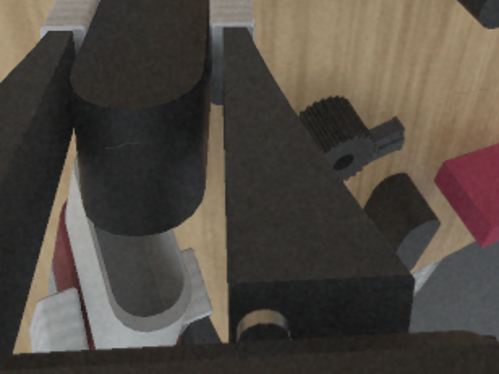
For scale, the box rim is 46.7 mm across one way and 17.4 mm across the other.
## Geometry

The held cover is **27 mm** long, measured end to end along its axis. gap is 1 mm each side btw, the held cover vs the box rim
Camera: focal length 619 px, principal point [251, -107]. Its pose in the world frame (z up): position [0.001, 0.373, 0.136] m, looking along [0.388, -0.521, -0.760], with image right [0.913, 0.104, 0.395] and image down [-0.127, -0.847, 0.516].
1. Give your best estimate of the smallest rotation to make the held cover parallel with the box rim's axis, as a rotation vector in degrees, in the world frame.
[13, -2, -8]
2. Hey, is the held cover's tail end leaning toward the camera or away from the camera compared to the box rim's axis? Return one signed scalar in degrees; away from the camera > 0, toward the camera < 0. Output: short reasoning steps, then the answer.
If it were straight, the held cover would be seen about 41° from end-on
It's seen about 50° from end-on
Its tail end leans 50 - 41 = 9° away from the camera, so its leading end points toward the camera
=> 9
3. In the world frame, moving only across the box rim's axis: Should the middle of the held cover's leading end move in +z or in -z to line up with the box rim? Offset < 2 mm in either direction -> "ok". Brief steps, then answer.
Move right ≈ -0.9 mm, along [0.88, -0.13, 0.46]
Move away from the camera ≈ -3.5 mm, along [0.45, -0.07, -0.89]
z: -0.9 × 0.46 + -3.5 × -0.89 = 2.7 mm
=> +z
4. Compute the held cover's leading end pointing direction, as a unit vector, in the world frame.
[0.00, -0.97, 0.23]
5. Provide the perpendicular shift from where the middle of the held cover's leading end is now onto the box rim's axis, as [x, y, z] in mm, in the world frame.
[-2.4, 0.4, 2.7]
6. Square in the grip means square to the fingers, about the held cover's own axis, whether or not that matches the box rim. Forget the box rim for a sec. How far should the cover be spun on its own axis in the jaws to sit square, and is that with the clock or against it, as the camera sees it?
2 degrees against the clock
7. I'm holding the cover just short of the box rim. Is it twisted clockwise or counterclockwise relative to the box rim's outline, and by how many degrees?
Clockwise, 27 degrees.
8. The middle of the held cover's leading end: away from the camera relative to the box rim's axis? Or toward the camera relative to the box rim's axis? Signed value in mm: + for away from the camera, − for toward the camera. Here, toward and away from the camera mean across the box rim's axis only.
3.5
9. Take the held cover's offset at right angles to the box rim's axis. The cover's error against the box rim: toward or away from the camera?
Away
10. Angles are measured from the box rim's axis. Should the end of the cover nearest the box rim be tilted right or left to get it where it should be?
left
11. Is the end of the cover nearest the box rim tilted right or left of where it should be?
right
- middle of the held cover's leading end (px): [154, 132]
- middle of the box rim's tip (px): [129, 220]
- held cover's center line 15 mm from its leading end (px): [151, 71]
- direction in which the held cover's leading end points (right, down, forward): [-0.01, 0.94, 0.33]
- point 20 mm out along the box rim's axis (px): [143, 162]
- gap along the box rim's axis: 25.3 mm
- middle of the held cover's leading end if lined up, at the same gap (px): [147, 145]
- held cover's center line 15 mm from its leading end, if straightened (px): [167, 80]
